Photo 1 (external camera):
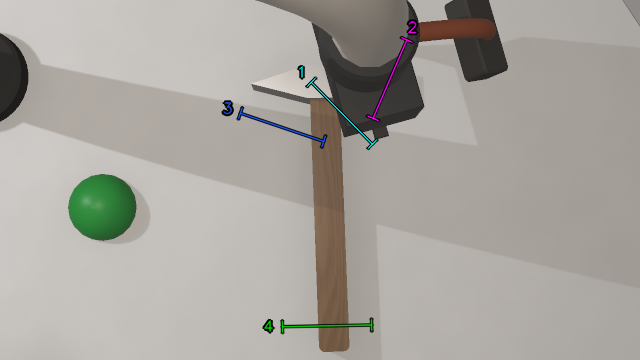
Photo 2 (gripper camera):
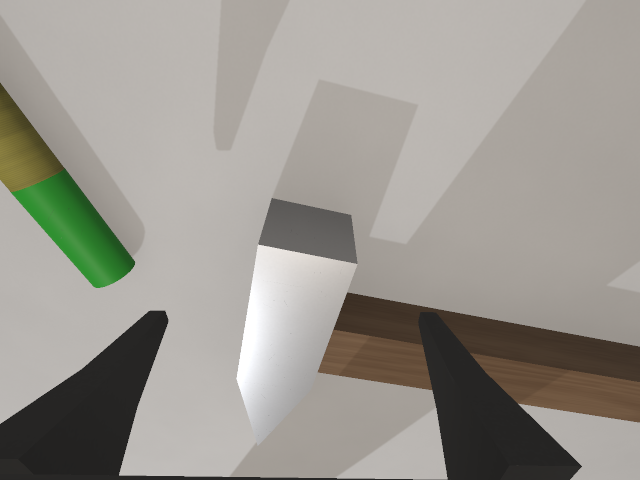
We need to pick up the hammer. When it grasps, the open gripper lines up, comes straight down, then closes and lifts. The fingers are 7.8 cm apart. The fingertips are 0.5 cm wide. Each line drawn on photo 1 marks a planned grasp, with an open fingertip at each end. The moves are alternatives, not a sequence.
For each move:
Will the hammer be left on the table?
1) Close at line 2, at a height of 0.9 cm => Yes
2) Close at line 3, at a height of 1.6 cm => Yes
